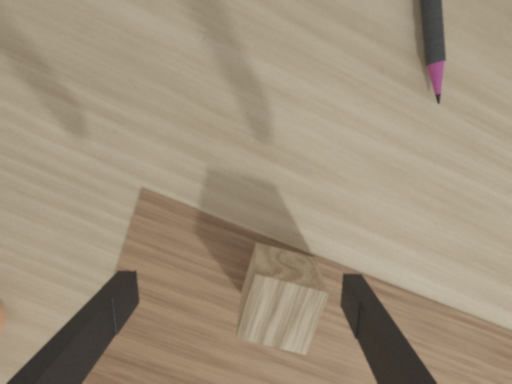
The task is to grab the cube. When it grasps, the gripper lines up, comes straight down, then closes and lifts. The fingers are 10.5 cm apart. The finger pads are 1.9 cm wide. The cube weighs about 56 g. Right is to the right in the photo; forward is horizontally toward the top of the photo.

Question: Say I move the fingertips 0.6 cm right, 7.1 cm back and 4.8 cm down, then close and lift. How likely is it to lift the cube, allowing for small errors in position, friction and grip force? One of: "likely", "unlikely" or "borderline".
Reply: unlikely
